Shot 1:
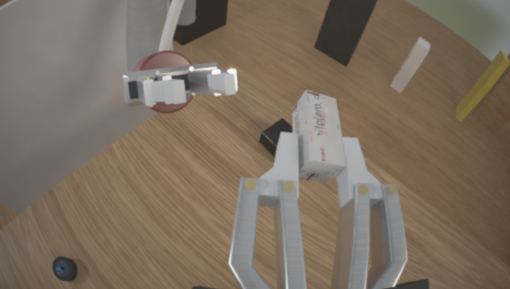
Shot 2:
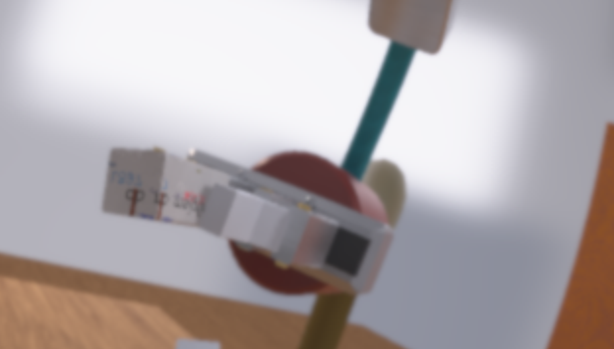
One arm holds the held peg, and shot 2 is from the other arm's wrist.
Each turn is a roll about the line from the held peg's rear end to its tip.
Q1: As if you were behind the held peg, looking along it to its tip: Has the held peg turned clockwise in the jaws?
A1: Yes
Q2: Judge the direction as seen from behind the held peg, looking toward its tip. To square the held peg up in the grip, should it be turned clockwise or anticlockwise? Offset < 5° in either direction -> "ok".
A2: Anticlockwise
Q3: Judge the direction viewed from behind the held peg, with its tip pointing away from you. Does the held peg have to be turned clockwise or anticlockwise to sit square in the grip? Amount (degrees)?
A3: Anticlockwise, 14°
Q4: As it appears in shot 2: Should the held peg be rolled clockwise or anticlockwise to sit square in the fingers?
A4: Clockwise
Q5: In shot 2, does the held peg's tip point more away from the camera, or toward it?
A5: Toward
